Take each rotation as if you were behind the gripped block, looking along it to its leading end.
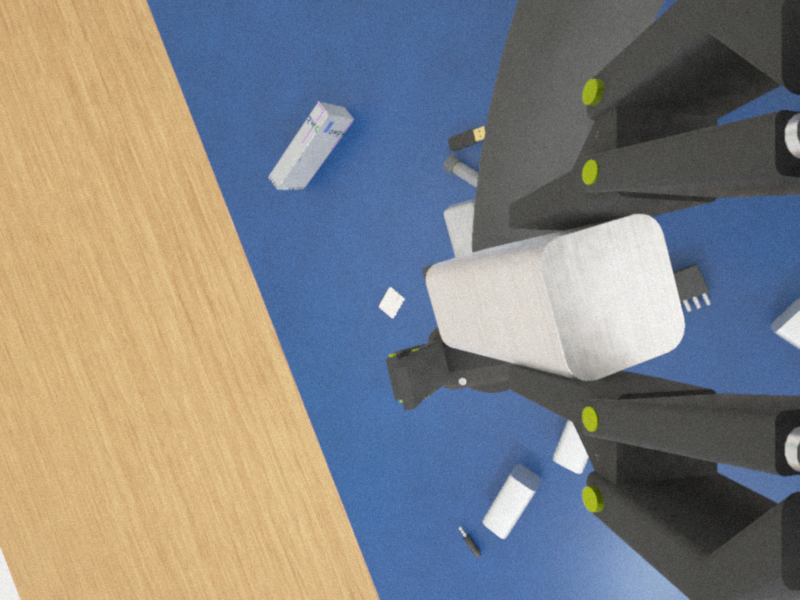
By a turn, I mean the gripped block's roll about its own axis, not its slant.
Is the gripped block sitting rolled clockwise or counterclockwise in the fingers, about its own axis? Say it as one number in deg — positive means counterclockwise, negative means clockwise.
16.6

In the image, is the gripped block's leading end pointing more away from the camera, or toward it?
Away
